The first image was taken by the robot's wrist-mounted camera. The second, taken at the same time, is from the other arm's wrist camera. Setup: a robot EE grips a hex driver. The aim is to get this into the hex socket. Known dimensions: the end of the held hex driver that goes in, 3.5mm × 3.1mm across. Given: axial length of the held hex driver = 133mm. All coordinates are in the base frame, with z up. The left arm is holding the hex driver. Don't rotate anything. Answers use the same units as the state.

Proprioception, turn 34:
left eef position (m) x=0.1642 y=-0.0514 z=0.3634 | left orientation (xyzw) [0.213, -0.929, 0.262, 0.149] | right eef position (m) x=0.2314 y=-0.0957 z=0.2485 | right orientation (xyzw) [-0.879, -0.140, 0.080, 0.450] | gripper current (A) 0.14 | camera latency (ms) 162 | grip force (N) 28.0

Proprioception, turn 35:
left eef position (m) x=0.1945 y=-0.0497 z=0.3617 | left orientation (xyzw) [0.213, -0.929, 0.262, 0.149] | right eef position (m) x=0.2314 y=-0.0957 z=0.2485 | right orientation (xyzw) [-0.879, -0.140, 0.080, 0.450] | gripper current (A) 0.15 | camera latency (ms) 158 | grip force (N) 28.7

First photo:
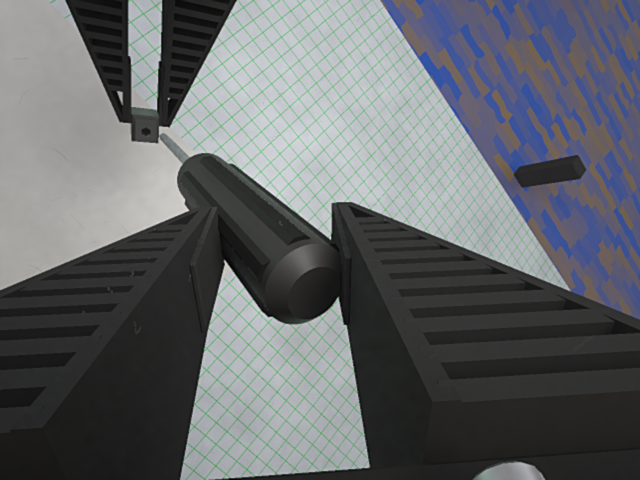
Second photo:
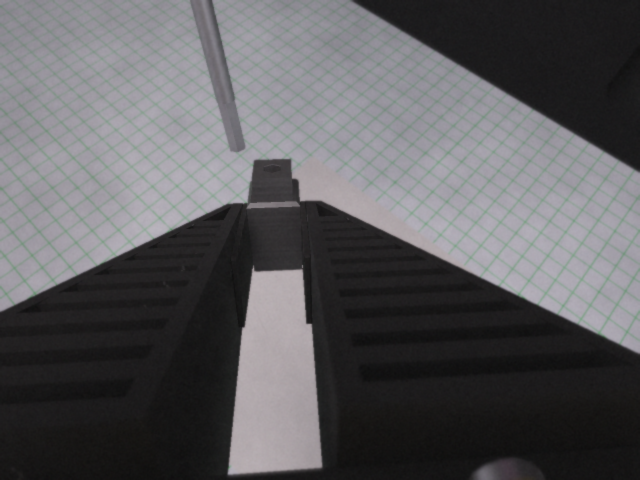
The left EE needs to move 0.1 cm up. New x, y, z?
x=0.1945 y=-0.0497 z=0.3627
